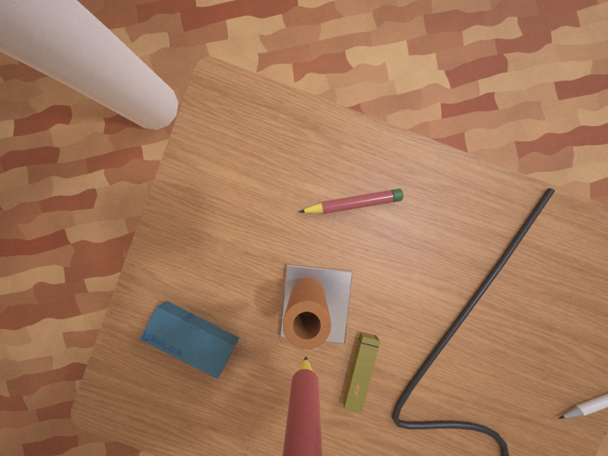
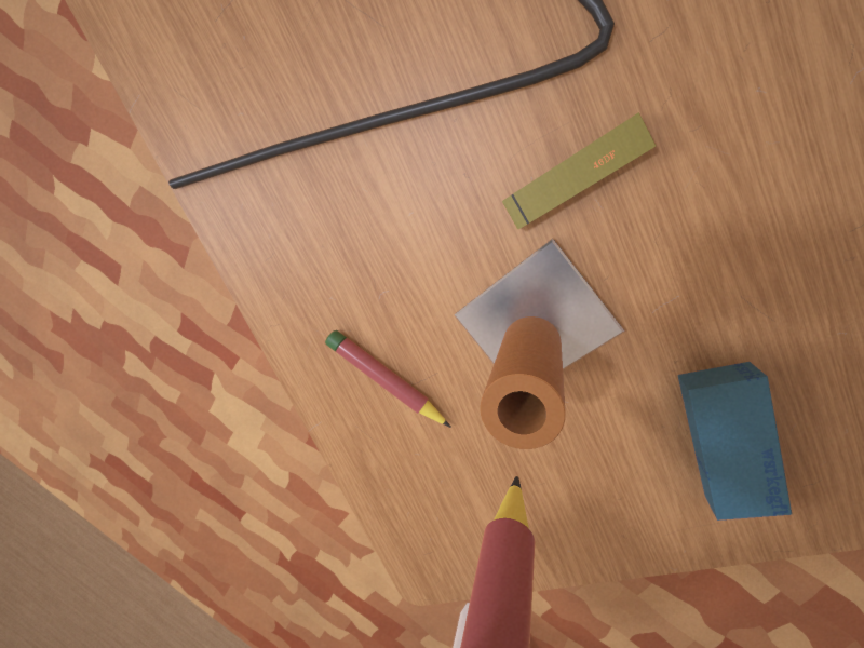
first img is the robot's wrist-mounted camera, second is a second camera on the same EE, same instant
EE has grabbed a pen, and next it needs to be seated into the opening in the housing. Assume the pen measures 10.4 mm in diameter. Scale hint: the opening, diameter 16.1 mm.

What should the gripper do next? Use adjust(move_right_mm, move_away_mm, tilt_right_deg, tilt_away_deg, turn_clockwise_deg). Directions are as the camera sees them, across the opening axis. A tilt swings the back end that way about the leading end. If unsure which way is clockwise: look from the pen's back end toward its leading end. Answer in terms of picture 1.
adjust(-0.1, -1.9, 0, 0, 0)
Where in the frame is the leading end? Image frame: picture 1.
[305, 357]
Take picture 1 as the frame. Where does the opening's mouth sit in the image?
[306, 325]
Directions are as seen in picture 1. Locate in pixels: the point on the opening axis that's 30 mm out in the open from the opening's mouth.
[306, 348]
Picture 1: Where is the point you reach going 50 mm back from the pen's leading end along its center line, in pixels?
[302, 444]
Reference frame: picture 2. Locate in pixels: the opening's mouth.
[521, 413]
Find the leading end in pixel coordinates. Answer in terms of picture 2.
[516, 478]
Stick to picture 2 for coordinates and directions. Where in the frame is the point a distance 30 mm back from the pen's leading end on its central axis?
[503, 583]
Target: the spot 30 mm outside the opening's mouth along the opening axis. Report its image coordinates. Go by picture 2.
[513, 468]
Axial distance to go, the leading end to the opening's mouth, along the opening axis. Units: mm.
35.4 mm
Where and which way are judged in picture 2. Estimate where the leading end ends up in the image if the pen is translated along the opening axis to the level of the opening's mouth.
[525, 410]
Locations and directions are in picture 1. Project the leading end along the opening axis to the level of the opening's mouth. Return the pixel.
[306, 328]
